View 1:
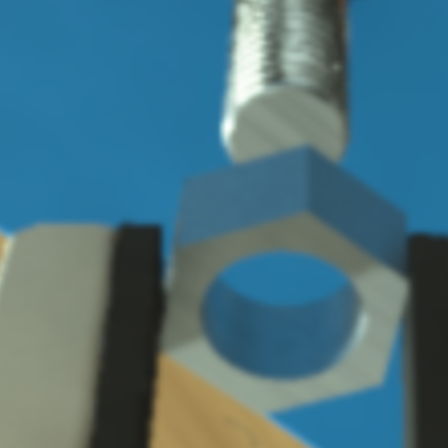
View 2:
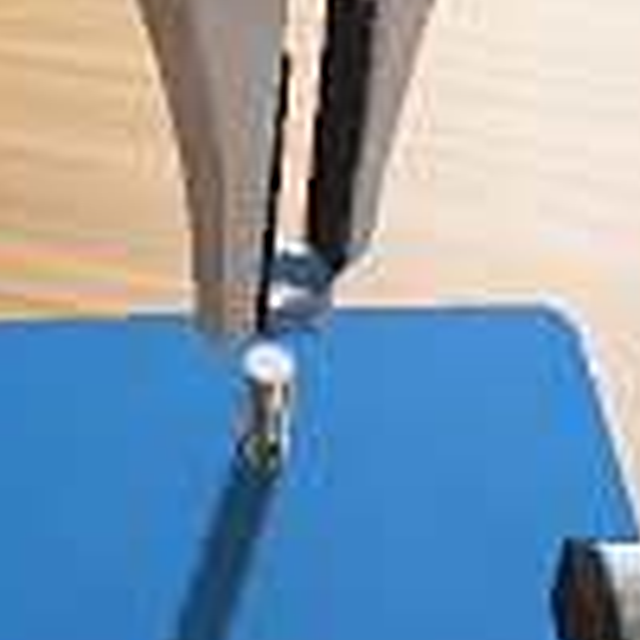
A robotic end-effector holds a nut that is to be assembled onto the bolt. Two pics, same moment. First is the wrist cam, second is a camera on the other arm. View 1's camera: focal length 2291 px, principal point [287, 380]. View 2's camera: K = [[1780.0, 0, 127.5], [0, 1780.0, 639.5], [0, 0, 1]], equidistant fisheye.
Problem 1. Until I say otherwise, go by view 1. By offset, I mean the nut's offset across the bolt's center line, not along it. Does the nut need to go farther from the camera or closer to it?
Farther from the camera, by 1 mm.
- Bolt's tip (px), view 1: [286, 138]
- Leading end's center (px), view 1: [285, 243]
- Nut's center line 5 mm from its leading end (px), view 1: [282, 315]
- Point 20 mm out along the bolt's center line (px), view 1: [276, 420]
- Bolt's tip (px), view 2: [269, 363]
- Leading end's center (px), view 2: [282, 307]
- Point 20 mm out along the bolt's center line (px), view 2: [281, 231]
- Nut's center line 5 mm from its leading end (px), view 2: [285, 273]
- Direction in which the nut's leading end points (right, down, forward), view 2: [0.00, 0.57, 0.82]
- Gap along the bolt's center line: 10 mm
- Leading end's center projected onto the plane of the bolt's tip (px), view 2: [276, 369]
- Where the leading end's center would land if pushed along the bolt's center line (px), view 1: [289, 117]
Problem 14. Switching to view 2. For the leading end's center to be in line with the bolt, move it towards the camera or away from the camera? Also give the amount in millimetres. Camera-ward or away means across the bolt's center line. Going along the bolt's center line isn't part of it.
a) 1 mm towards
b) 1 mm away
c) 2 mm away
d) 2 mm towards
b
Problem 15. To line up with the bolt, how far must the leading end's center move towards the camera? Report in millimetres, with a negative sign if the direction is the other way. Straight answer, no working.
-1
